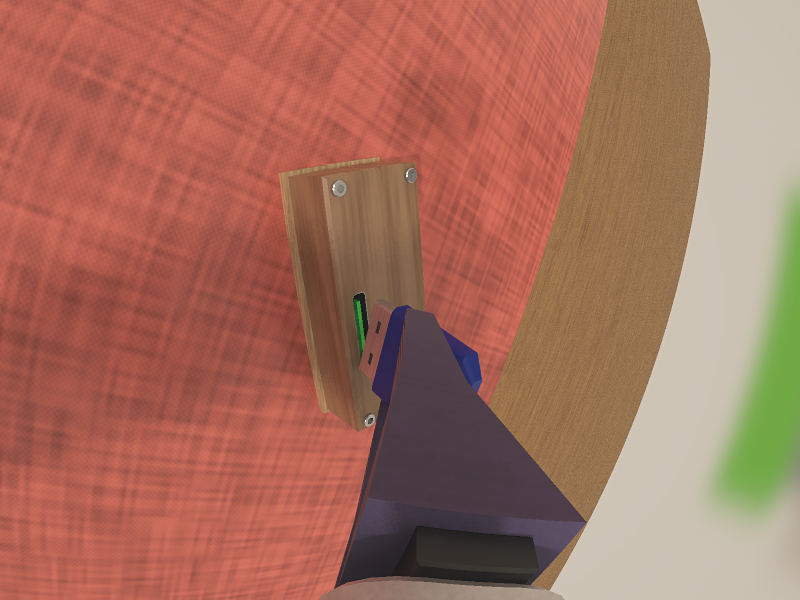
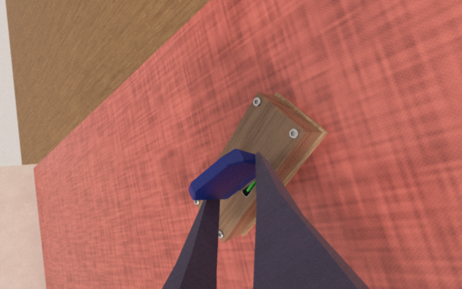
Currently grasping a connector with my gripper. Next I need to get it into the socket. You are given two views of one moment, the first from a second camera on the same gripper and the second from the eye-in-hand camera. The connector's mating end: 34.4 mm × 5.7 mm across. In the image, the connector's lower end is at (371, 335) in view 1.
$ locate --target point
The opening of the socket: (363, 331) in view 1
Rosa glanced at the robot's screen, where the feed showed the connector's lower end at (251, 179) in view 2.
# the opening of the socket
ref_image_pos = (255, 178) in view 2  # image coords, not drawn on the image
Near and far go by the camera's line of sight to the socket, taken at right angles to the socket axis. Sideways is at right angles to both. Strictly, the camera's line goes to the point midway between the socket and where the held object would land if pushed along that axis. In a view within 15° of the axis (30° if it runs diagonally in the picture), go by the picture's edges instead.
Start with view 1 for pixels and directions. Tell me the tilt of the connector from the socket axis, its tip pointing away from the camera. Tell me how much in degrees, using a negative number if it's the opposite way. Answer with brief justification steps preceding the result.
If it were straight, the connector would be seen about 44° from end-on
It's seen about 54° from end-on
Its back end leans 54 - 44 = 10° away from the camera, so its tip points towards the camera
Answer: -10
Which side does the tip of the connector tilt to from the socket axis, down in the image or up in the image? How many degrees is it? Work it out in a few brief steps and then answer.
Tip at (371, 335)
10 mm back along its center line: (386, 348)
If it were straight, that would be at (386, 342)
The difference has a component of 4.7 px down in the image
At about 2.5 px/mm, that's 4.7 / 2.5 = 1.9 mm
Its back end leans asin(1.9 / 10) = 11° that way, so its tip points up in the image
Answer: Up, 11 degrees
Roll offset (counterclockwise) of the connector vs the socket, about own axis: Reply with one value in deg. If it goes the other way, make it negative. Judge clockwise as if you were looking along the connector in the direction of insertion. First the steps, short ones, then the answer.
Across its tip, its midline runs from (363, 368) to (380, 298)
Matched to the socket, that would run from (369, 366) to (373, 300)
So it's rolled about 12° clockwise
Answer: -12
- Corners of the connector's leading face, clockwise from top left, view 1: (374, 299), (385, 298), (368, 367), (358, 370)
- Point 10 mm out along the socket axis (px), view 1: (378, 338)
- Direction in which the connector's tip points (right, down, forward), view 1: [-0.66, -0.46, 0.59]
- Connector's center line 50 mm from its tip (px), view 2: (211, 174)
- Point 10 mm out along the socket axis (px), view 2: (247, 180)
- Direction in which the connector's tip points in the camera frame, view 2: [0.51, 0.16, 0.84]
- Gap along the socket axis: 5.3 mm
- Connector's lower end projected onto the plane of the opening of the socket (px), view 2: (255, 178)
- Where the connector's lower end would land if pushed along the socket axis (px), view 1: (363, 331)
